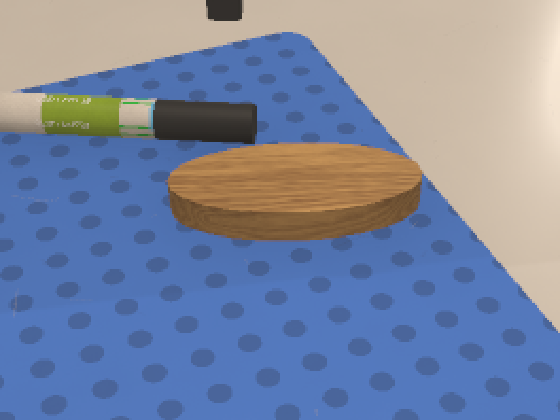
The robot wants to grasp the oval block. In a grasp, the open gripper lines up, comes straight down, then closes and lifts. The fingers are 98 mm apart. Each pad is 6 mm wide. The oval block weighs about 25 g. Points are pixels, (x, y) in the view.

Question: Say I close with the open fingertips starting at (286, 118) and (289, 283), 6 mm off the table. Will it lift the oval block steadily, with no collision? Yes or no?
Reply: Yes
